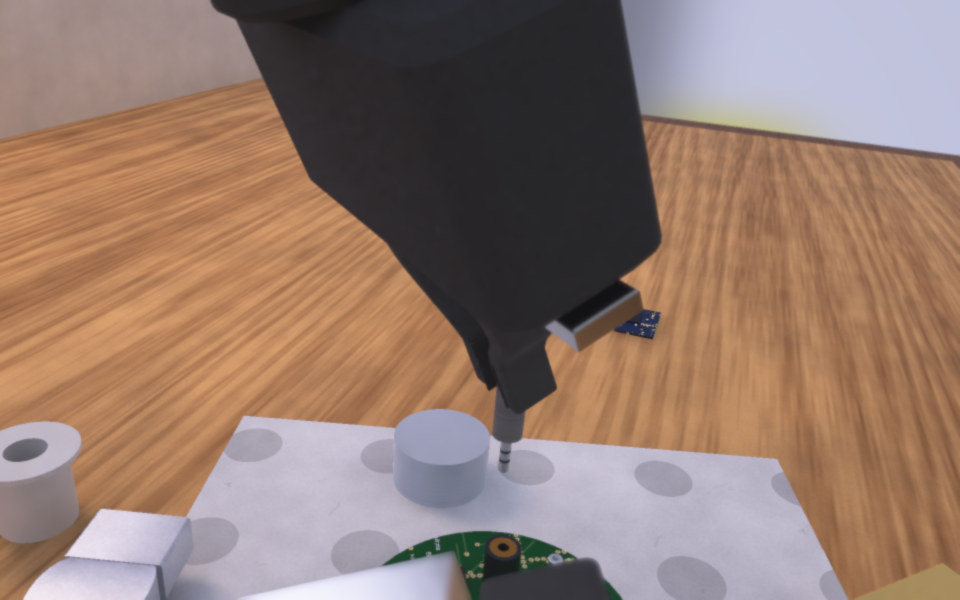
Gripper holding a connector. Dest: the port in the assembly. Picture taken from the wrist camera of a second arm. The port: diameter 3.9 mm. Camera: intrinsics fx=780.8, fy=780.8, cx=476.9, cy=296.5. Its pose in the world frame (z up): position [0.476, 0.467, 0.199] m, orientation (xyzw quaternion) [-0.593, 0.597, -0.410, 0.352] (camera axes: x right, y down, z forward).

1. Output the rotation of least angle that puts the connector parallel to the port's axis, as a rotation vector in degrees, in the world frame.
[-1, 0, 0]
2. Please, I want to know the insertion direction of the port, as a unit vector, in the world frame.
[0.00, 0.00, -1.00]
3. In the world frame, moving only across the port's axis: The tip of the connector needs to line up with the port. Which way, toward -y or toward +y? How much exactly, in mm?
-y, 1.8 mm
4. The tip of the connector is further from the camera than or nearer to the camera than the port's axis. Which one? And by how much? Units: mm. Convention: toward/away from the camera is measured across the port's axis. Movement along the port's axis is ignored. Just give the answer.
Further, 5.1 mm
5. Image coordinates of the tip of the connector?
(503, 470)
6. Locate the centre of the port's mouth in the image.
(503, 547)
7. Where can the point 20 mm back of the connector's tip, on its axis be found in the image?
(509, 418)
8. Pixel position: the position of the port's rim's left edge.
(497, 546)
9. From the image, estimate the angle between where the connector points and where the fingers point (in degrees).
24 deg
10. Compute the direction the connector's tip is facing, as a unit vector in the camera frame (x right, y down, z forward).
[-0.08, 0.91, 0.41]
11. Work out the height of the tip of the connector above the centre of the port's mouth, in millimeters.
26.8 mm
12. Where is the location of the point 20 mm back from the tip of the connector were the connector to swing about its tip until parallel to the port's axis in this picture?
(508, 418)
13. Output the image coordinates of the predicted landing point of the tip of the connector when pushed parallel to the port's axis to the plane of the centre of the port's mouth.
(496, 535)
